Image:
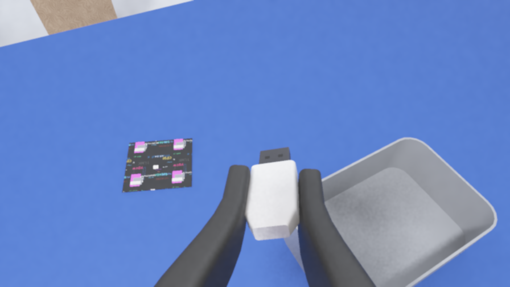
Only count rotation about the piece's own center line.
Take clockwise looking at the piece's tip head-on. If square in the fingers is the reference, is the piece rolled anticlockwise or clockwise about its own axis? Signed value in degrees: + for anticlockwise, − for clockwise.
-13.4
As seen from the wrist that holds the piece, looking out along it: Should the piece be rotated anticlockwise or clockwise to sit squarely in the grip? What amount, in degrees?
clockwise, 13.4°
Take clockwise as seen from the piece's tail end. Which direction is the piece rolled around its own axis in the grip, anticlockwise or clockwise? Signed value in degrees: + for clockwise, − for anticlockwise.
-13.4
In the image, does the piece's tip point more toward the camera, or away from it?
away
